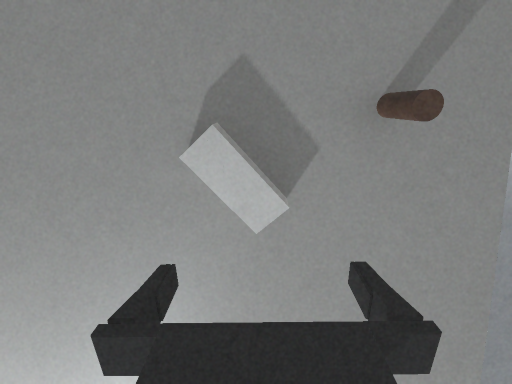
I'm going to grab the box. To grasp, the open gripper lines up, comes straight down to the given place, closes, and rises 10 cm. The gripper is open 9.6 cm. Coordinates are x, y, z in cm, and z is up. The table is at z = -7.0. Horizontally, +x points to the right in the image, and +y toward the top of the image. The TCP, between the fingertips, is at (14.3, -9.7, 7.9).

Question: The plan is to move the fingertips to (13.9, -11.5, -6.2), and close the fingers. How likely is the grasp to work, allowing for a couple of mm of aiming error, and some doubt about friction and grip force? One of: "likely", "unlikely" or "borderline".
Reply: borderline
